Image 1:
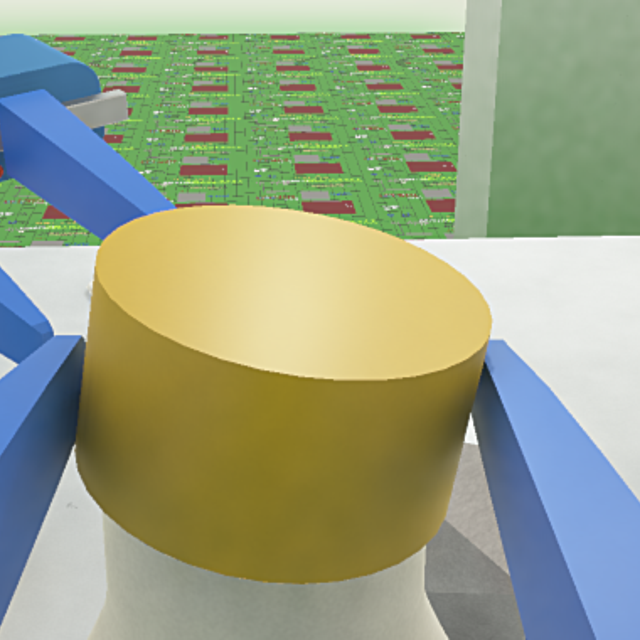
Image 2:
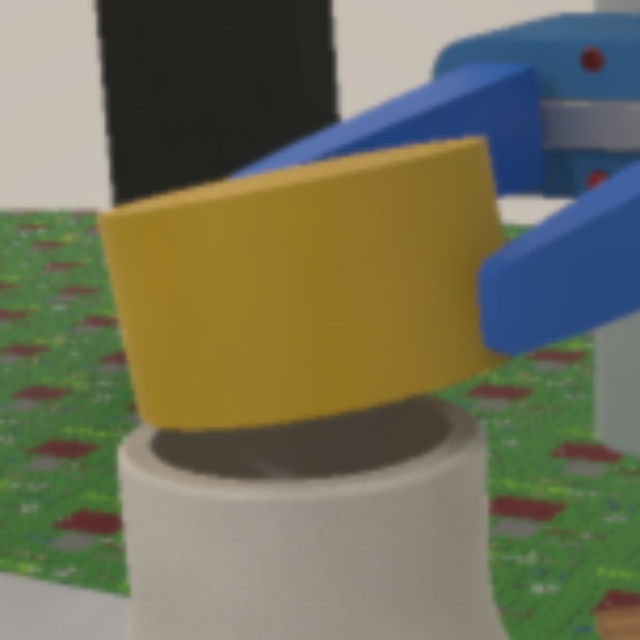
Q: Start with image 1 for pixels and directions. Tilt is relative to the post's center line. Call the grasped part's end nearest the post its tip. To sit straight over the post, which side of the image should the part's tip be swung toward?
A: Right
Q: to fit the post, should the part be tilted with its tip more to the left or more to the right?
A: right
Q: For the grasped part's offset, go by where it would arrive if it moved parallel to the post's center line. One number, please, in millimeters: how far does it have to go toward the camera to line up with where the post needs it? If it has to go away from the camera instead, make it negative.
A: -8.1 mm
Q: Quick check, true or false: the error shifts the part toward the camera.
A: True
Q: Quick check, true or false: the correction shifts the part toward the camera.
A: False
